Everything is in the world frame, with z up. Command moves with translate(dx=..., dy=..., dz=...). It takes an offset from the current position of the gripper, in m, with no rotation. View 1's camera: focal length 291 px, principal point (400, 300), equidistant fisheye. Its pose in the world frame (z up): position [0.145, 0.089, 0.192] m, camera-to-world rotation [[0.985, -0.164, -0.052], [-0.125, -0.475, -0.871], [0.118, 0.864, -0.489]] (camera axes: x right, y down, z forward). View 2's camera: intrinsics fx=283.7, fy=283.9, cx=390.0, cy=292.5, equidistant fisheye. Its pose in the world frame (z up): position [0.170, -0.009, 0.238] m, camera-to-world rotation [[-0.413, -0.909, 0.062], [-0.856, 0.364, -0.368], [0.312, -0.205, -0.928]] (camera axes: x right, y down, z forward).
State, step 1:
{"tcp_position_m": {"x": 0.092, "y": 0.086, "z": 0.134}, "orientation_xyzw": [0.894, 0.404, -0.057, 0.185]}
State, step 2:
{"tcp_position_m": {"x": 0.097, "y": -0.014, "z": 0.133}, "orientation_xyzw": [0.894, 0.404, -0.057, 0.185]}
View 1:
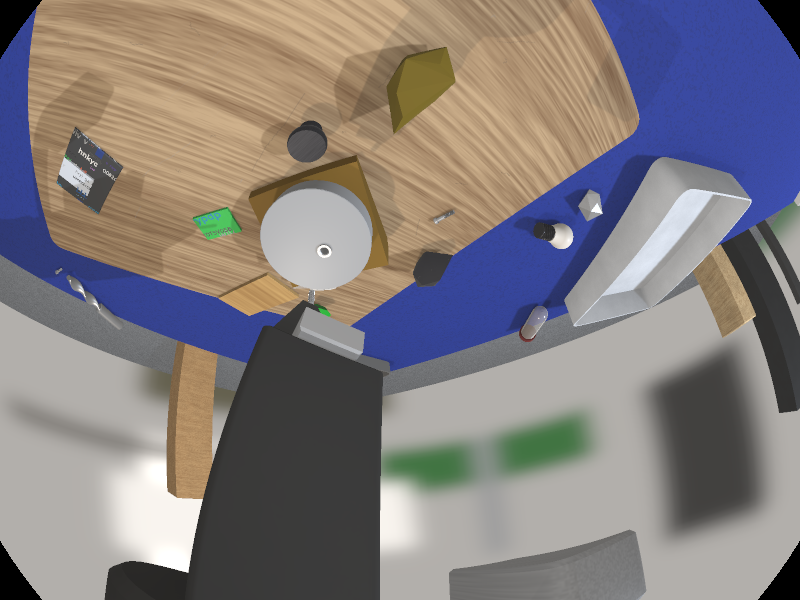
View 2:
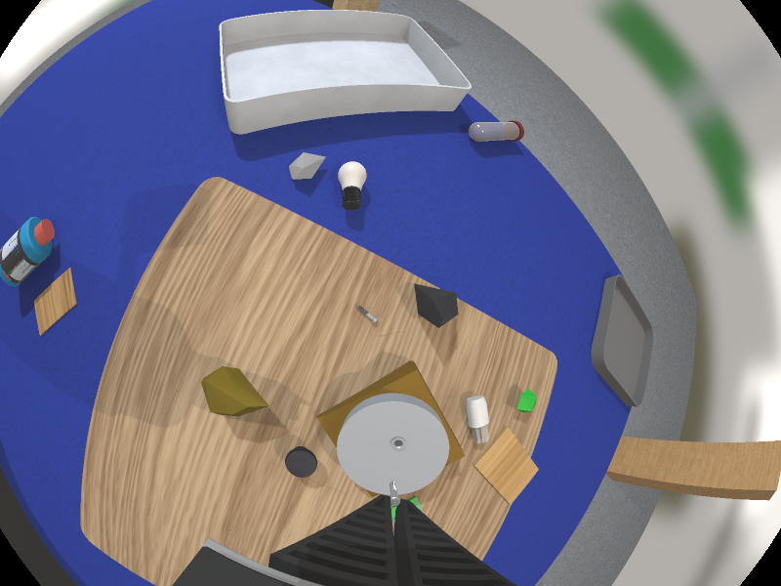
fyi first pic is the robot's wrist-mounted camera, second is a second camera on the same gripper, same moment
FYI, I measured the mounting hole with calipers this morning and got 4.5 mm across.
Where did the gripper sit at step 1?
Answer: {"x": 0.092, "y": 0.086, "z": 0.134}

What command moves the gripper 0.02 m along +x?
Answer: translate(dx=0.020, dy=0.000, dz=0.000)
